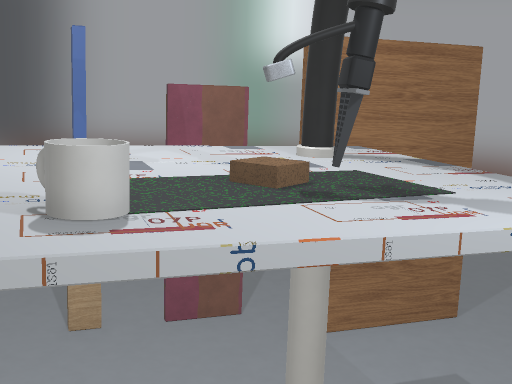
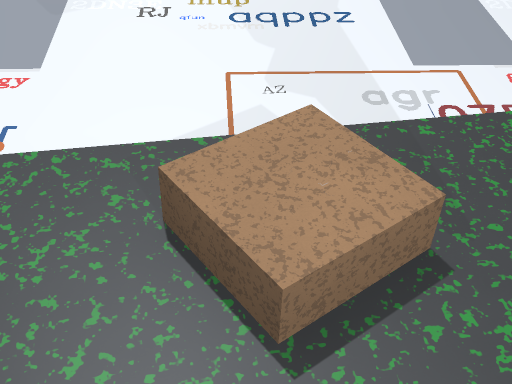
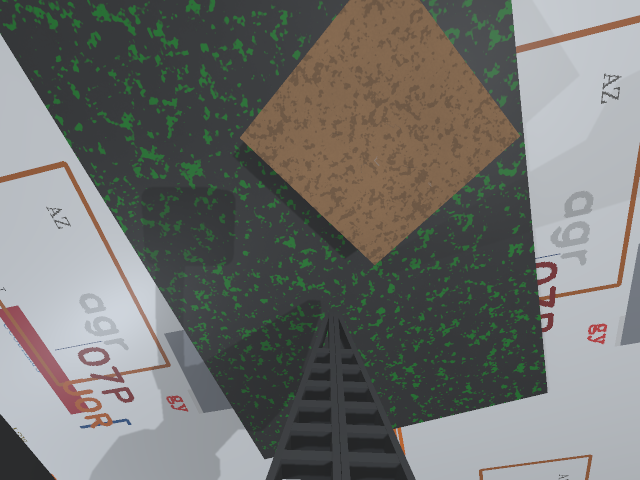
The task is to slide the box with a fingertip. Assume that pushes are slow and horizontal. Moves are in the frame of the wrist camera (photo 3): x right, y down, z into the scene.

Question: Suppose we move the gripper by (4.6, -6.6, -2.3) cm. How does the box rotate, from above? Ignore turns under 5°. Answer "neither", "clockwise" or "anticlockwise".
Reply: anticlockwise

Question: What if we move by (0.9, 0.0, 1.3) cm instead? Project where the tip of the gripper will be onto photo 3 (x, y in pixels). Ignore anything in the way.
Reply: (346, 312)

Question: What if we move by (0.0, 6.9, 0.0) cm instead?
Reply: (332, 436)
